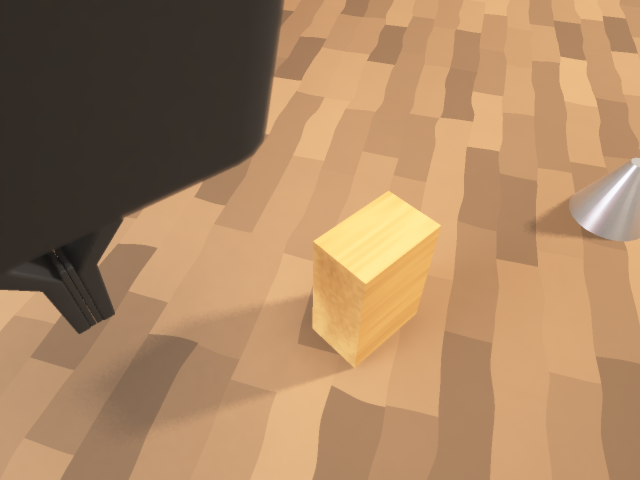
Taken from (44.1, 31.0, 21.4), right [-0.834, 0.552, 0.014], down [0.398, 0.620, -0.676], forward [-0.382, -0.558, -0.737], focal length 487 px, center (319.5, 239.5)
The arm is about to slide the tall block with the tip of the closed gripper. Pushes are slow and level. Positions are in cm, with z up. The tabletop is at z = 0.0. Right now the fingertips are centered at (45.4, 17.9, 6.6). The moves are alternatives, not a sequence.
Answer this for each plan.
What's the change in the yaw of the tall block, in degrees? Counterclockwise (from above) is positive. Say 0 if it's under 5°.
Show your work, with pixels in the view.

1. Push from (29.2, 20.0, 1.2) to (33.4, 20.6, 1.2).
Center of mass: (371, 281)
Path: (430, 256) to (378, 299)
The line of the push goes through the center of mass.
That leaves almost no lever to turn it.
Answer: 0

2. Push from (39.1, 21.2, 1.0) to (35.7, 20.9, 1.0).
Center of mass: (371, 281)
Path: (286, 364) to (343, 326)
The line of the push goes through the center of mass.
That leaves almost no lever to turn it.
Answer: 0
